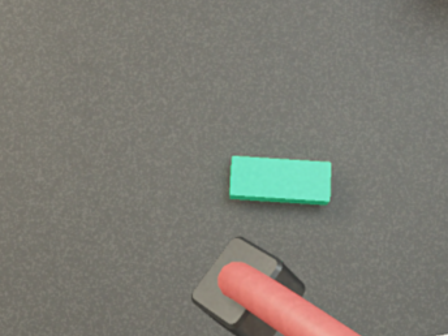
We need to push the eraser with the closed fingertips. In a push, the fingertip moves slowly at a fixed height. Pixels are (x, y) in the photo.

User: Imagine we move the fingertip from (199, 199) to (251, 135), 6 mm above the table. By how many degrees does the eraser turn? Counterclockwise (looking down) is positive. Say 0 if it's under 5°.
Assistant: -29

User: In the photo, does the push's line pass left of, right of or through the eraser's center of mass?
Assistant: Left of it

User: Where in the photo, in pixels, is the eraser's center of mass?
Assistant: (279, 180)

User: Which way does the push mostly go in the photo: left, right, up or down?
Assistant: up
